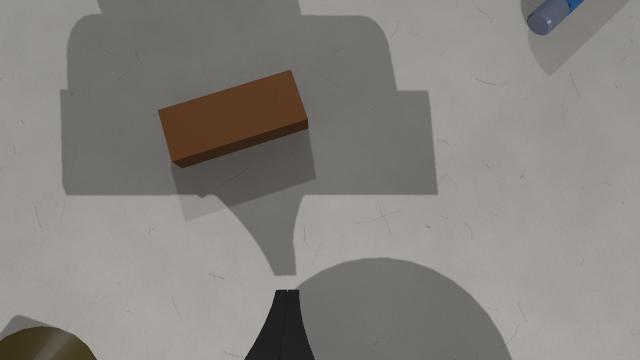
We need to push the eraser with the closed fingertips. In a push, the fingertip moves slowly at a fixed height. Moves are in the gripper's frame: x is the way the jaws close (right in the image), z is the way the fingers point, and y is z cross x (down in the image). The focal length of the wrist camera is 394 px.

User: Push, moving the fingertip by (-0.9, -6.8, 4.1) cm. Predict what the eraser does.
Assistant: It slides, and turns counterclockwise by about 35° (seen from above).
